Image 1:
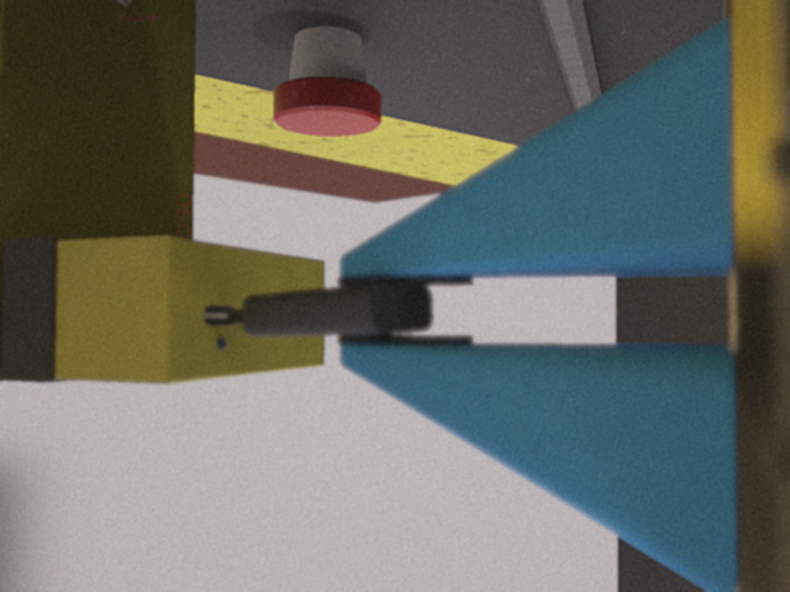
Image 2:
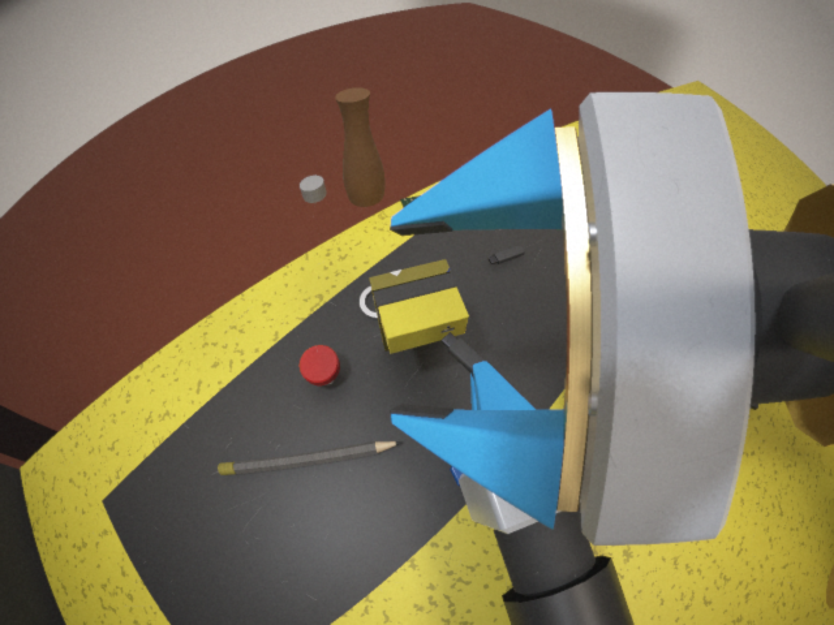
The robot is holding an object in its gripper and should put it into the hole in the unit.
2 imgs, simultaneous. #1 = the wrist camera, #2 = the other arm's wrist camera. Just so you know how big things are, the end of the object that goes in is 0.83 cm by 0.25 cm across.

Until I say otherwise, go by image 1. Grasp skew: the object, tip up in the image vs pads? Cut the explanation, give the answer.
no
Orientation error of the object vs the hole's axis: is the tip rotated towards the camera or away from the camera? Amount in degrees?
away, 27°
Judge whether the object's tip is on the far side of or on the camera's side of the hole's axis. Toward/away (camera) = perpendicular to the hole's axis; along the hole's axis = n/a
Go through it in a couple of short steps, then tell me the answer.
Image 1: tip at (249, 316), hole at (220, 315)
Image 2: tip at (445, 336), hole at (447, 330)
Let g be the gap along the axis, d the offset away from image 1's camera, and s the offset downward in image 1
s ≈ 0.2 mm
In image 1 it looks 4.5 mm out along the axis: 0.82 g + 0.58 d = 4.5
In image 2 it looks -2.5 mm across the axis (right is positive): -0.98 d + 0.22 s = -2.5
Solving: g = 3.7 mm, d = 2.6 mm
Answer: far side
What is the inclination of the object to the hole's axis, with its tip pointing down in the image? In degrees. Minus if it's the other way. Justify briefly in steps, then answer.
Tip at (249, 316)
30 mm back along its center line: (363, 310)
If it were straight, that would be at (421, 316)
The difference has a component of 6.0 px up in the image
At about 7.08 px/mm, that's 6.0 / 7.08 = 0.8 mm
Its rear end leans asin(0.8 / 30) = 2° that way, so its tip points down in the image
Answer: 2
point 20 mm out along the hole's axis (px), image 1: (331, 315)
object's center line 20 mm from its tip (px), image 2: (469, 358)
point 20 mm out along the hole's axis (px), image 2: (458, 359)
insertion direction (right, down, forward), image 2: [-0.29, -0.83, 0.48]
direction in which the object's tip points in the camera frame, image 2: [-0.69, -0.64, 0.34]
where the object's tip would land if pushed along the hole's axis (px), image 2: (443, 331)
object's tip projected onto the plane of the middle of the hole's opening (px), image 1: (230, 316)
